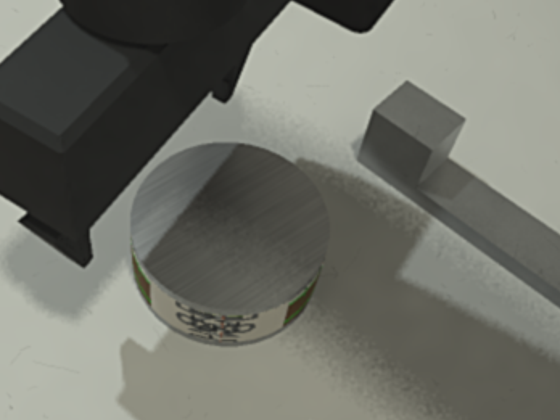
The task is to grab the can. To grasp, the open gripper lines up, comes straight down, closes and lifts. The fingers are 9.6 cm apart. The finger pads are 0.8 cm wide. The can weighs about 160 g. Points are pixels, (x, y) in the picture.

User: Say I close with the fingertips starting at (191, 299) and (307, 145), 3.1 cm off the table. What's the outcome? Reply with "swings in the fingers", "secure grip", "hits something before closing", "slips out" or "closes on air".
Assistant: hits something before closing
